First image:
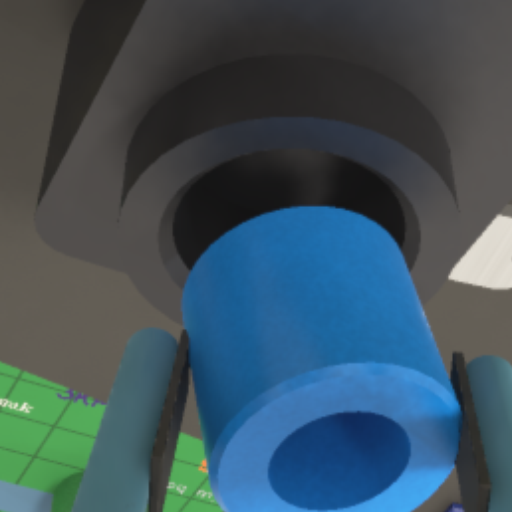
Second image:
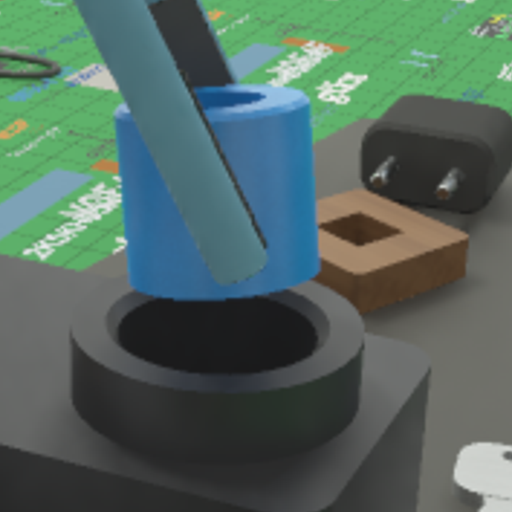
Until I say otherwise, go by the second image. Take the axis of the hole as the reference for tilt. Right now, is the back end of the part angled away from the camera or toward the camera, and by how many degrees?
Away from the camera, 10 degrees
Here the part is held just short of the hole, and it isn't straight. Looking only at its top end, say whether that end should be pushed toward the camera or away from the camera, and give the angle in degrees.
Toward the camera, 10°
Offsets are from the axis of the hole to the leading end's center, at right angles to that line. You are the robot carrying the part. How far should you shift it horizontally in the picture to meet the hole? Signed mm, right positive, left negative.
-0.7 mm
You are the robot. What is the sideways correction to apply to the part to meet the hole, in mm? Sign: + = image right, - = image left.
-0.7 mm
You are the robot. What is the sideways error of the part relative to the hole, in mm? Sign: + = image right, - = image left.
+0.7 mm
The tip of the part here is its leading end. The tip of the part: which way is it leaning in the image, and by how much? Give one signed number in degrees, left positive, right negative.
-6°
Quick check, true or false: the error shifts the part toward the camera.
False
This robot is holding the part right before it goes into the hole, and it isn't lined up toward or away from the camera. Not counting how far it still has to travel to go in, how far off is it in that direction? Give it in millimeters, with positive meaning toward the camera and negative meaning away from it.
-0.8 mm
